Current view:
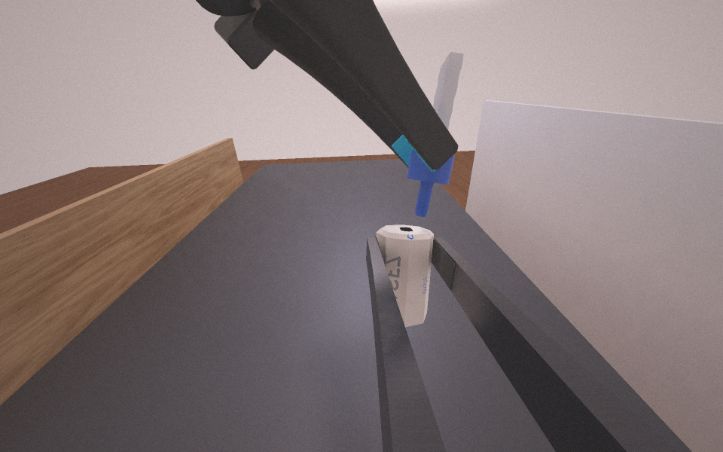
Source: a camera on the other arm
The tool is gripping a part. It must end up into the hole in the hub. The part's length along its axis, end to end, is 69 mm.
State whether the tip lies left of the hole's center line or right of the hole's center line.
right
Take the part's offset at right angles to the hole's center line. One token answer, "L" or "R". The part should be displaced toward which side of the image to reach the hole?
L
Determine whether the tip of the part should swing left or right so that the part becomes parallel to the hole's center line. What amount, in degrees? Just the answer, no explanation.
7° right
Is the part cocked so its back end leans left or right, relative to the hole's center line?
right
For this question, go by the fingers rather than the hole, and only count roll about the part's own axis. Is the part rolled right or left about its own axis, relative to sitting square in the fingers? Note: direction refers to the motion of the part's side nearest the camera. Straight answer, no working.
left
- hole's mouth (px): [406, 229]
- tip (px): [420, 215]
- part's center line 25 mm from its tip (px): [430, 163]
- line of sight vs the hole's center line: 79°
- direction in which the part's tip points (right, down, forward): [-0.15, 0.96, 0.22]
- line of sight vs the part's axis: 82°
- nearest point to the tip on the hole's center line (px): [407, 214]
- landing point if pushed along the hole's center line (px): [419, 229]
